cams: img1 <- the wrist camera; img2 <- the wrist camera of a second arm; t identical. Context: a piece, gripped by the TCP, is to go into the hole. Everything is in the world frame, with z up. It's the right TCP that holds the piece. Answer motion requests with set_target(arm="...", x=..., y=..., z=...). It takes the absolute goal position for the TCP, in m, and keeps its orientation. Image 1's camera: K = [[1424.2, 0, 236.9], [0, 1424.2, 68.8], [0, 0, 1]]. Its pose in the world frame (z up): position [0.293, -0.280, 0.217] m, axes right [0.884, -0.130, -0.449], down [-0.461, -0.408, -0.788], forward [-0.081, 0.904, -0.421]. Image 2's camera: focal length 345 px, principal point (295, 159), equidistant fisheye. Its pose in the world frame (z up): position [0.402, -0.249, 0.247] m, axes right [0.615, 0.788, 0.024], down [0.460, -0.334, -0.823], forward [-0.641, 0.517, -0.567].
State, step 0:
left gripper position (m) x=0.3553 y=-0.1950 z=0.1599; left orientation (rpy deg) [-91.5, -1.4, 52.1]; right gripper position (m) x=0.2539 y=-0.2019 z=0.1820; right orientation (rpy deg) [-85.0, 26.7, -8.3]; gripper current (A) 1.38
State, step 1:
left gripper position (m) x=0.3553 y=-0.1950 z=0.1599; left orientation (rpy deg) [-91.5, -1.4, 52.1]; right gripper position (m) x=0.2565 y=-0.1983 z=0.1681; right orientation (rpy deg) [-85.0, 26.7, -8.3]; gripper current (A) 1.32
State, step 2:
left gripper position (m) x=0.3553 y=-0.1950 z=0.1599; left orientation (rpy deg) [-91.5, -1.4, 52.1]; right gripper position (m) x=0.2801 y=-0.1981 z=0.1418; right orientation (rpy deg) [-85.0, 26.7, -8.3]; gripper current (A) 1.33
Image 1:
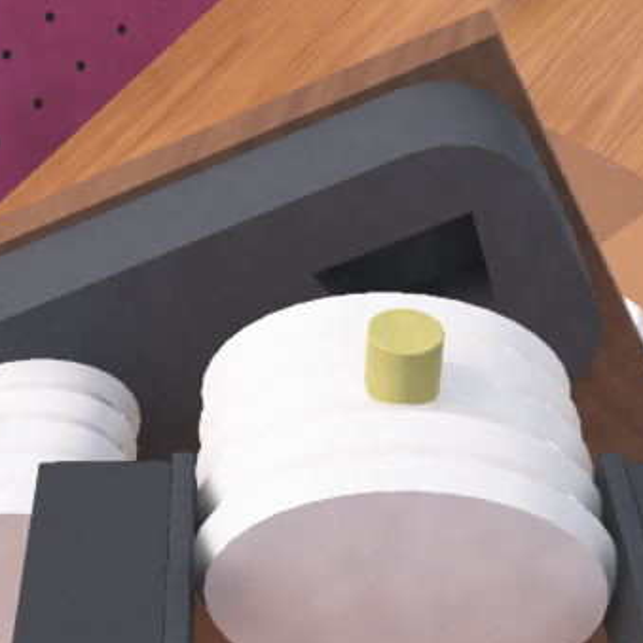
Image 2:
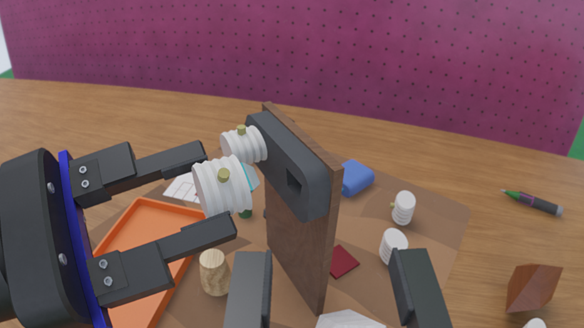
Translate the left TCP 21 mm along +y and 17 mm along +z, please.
set_target(arm="left", x=0.3553, y=-0.1740, z=0.1769)
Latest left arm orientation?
[-91.5, -1.4, 52.1]
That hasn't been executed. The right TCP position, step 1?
x=0.2565 y=-0.1983 z=0.1681
